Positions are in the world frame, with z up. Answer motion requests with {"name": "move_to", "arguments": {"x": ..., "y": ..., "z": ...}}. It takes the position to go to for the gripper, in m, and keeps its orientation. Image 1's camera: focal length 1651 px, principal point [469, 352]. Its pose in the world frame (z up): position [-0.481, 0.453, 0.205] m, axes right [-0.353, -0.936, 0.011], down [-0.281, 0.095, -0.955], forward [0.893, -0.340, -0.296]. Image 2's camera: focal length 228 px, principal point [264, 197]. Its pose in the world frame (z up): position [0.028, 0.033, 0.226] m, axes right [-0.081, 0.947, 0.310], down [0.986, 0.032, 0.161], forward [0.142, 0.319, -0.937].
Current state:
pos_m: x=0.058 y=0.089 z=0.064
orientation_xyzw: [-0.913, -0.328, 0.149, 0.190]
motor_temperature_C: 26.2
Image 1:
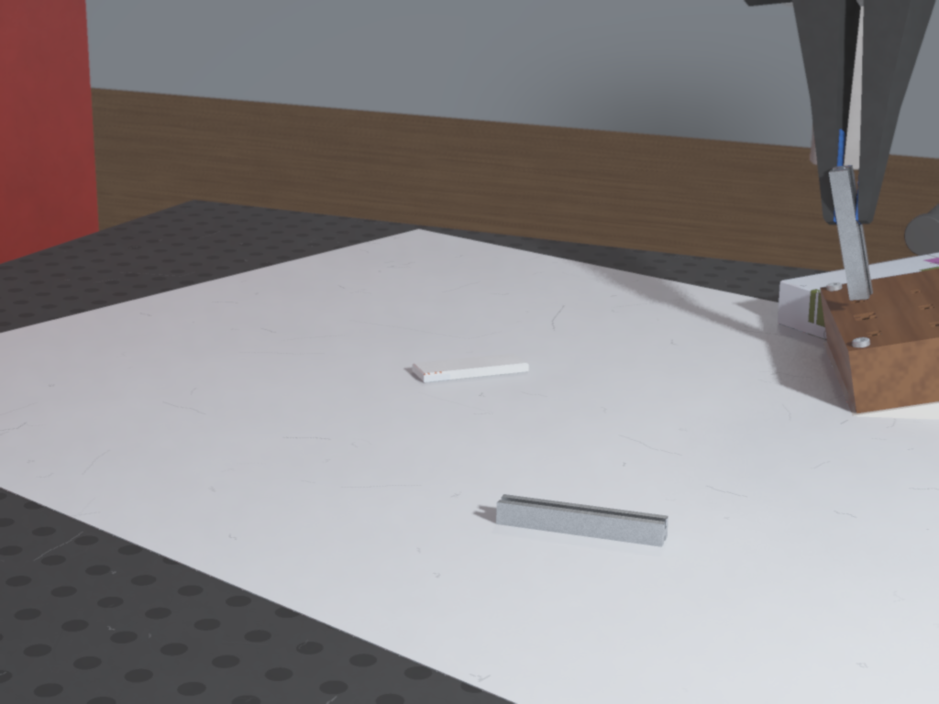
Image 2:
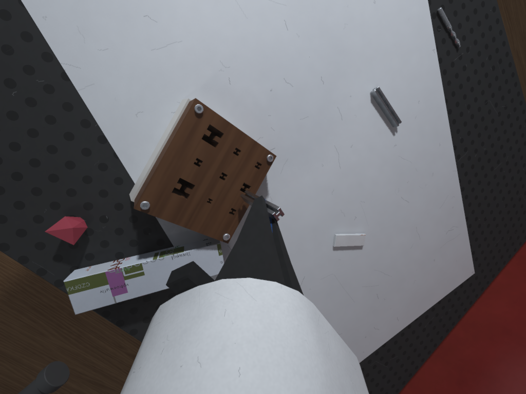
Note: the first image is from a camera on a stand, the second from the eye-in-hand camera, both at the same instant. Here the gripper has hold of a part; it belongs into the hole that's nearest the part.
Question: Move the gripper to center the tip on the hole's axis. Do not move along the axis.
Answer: {"name": "move_to", "arguments": {"x": 0.053, "y": 0.092, "z": 0.064}}
